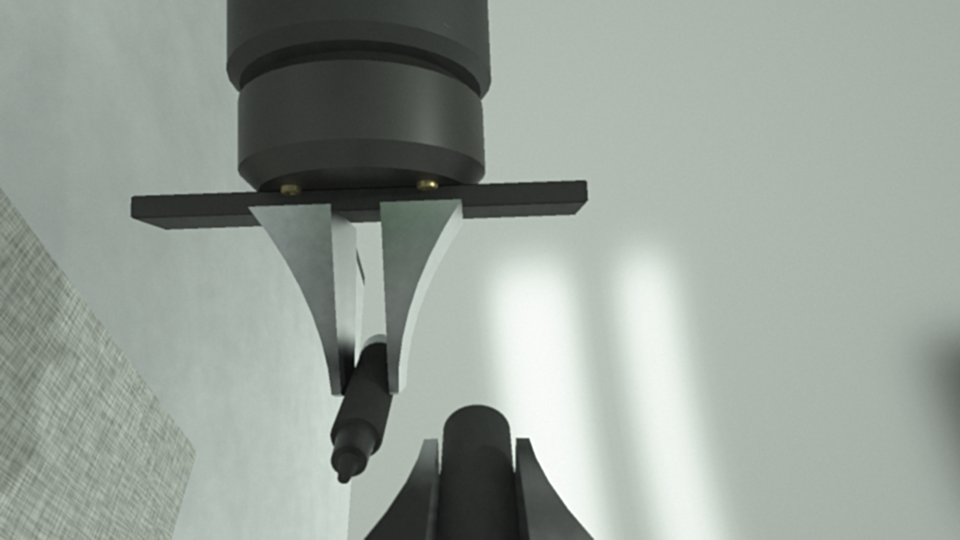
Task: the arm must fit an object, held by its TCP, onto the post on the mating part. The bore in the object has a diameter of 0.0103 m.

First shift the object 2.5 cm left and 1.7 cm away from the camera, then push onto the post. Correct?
No. Tilt the object's tail end 5.5° towards the camera, pivoting on its leading end. Then make that move, and guide it straight on.

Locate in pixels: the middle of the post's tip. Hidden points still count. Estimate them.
(343, 478)

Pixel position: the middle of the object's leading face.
(476, 431)

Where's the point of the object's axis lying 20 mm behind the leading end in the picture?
(477, 511)

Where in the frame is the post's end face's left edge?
(337, 477)

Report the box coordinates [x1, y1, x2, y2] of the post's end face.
[337, 473, 350, 484]

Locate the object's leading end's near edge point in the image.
(482, 403)

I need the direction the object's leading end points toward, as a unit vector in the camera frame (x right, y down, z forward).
[-0.01, -0.40, 0.92]

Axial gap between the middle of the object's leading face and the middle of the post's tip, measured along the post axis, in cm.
0.3 cm
